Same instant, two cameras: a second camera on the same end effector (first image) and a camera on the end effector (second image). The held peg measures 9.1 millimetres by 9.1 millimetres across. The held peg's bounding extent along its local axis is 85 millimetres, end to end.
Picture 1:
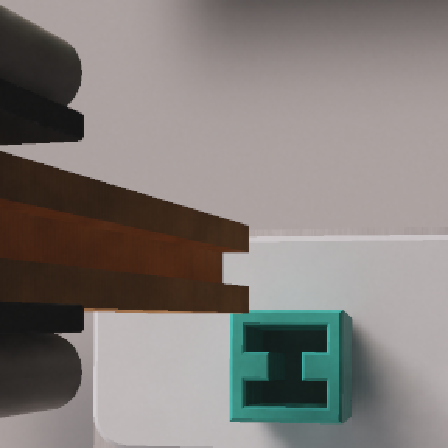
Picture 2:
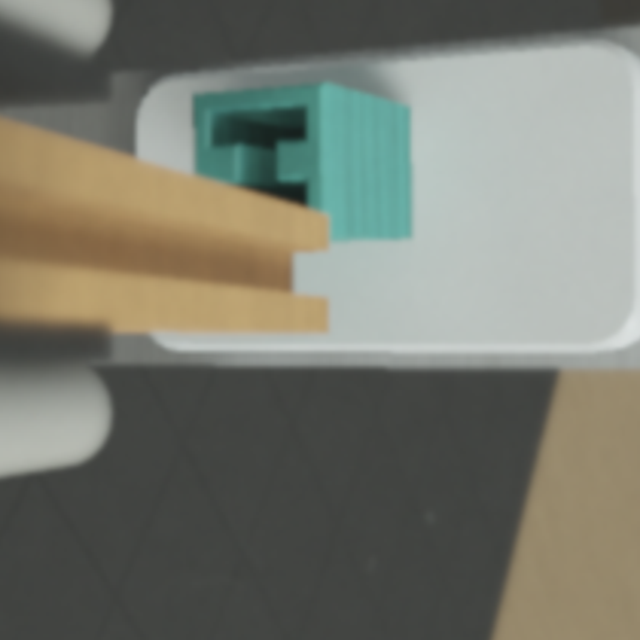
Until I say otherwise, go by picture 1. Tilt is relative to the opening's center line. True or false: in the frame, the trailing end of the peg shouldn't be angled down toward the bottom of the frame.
True
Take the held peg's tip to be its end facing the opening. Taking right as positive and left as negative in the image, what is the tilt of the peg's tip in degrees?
8°
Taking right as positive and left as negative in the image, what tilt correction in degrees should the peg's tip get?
-8°
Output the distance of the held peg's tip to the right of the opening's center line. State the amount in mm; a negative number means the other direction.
-6.9
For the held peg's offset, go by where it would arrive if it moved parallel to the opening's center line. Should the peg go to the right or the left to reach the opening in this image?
The right
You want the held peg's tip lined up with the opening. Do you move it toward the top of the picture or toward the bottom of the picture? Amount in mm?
10.1 mm down
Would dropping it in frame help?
Yes
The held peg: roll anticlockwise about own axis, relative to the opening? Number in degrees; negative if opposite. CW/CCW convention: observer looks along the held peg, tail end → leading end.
0
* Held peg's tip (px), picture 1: (208, 270)
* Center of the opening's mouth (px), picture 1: (285, 366)
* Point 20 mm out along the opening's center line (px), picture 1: (263, 364)
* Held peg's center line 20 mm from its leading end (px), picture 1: (140, 260)
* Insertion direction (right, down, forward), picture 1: [0.19, 0.04, 0.98]
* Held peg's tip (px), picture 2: (275, 275)
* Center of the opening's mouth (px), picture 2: (256, 162)
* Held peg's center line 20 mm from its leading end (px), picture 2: (183, 262)
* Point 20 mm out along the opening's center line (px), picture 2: (139, 144)
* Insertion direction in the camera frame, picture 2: [0.44, -0.04, 0.90]
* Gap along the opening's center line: 11.3 mm
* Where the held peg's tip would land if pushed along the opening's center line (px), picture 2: (332, 275)
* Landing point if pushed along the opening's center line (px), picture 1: (225, 278)
